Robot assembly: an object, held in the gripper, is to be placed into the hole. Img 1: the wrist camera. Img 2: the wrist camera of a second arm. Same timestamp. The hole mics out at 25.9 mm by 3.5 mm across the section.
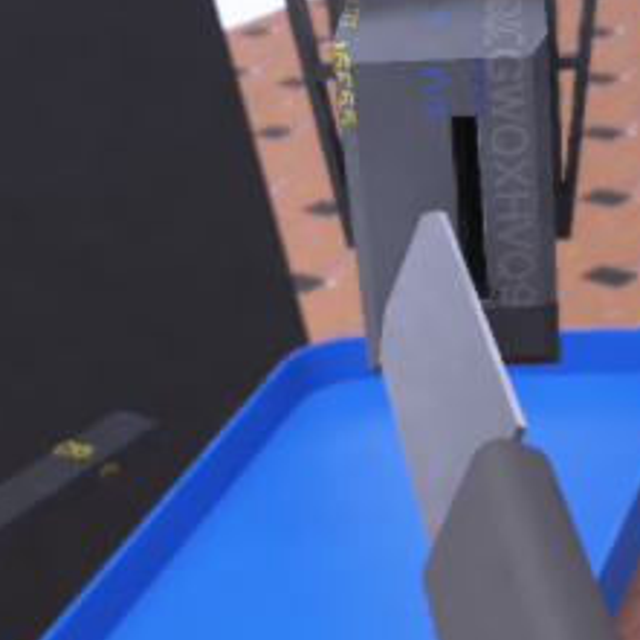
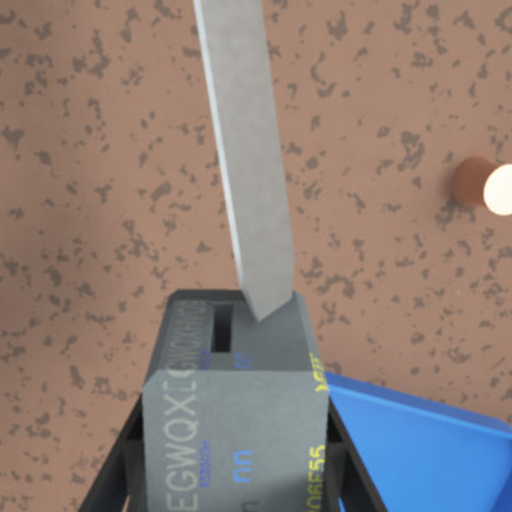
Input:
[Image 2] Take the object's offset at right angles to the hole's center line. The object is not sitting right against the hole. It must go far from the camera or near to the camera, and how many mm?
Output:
Near to the camera, by 7.2 mm.
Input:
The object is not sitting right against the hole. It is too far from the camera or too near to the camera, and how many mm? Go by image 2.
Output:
Too far from the camera, by 7.2 mm.
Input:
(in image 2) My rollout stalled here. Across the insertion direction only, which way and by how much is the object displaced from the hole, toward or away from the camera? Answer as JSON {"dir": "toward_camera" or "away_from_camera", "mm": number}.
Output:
{"dir": "away_from_camera", "mm": 7.2}
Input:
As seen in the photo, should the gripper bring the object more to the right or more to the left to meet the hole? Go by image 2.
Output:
It should bring it more to the left.
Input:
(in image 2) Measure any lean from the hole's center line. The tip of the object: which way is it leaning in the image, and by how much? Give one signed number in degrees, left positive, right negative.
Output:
-10°
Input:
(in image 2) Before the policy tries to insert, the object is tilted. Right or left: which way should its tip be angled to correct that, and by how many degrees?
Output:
Left, 10 degrees
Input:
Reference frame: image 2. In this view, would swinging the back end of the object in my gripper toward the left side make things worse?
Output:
Yes
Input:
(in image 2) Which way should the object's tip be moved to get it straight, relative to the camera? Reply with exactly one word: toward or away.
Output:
away
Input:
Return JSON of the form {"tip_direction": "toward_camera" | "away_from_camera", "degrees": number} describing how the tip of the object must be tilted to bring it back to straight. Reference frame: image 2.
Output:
{"tip_direction": "away_from_camera", "degrees": 5}
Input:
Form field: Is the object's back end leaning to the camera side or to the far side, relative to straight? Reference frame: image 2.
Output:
The back end leans 5° to the far side.
